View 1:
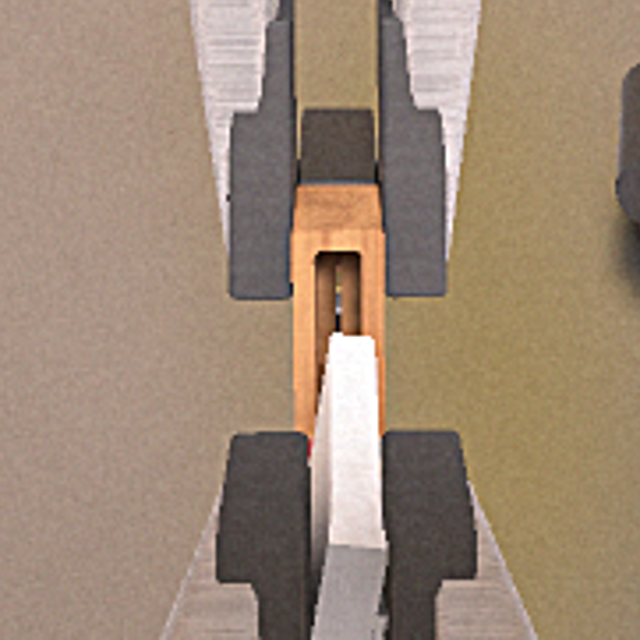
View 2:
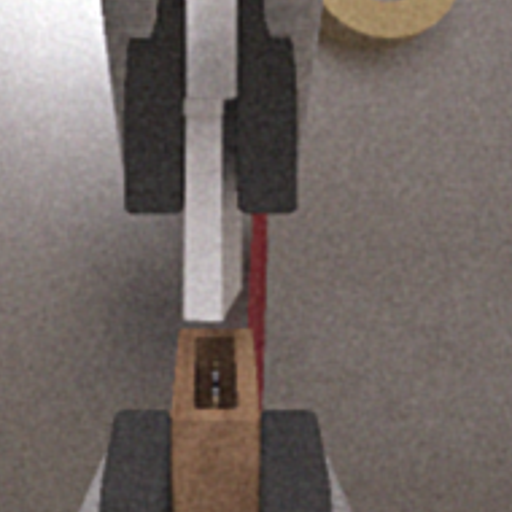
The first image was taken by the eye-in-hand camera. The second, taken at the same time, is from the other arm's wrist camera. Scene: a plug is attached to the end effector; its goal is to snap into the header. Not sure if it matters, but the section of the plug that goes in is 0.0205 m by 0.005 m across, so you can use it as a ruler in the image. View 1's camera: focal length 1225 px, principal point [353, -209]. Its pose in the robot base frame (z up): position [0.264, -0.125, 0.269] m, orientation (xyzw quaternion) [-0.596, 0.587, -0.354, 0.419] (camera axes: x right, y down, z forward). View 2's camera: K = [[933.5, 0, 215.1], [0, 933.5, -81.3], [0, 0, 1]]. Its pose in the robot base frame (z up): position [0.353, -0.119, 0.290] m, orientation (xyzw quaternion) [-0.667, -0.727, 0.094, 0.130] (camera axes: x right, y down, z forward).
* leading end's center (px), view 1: [340, 410]
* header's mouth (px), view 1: [338, 336]
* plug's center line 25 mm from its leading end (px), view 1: [340, 608]
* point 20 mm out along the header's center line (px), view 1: [339, 444]
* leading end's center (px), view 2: [215, 303]
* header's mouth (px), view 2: [215, 369]
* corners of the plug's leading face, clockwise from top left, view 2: [209, 287], [242, 288], [221, 323], [183, 321]
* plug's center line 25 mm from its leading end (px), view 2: [215, 121]
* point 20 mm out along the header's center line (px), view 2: [215, 220]
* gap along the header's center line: 7 mm
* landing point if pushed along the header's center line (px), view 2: [215, 353]
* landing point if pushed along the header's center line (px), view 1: [340, 374]
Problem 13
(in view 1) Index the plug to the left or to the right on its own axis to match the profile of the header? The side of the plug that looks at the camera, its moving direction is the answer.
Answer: left
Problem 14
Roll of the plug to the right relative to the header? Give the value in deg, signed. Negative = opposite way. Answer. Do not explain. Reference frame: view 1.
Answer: 9
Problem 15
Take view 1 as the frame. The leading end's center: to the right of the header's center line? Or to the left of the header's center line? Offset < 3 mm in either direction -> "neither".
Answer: neither
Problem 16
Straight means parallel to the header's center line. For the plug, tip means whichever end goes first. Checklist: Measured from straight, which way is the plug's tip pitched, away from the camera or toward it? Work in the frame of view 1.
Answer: The tip is pitched 8° toward the camera.
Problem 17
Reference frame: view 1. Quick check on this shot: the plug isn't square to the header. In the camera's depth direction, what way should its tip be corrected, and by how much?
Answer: Away from the camera, 8°
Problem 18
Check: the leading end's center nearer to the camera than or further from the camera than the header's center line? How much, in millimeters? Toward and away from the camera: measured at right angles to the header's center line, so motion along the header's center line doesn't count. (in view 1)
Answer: further, 5 mm
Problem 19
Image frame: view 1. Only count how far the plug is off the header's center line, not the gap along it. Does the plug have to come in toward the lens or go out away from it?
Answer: in
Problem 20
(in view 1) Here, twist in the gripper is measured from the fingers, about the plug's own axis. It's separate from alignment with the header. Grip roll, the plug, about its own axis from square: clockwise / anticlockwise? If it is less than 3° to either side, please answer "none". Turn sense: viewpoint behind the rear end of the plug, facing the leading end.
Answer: clockwise
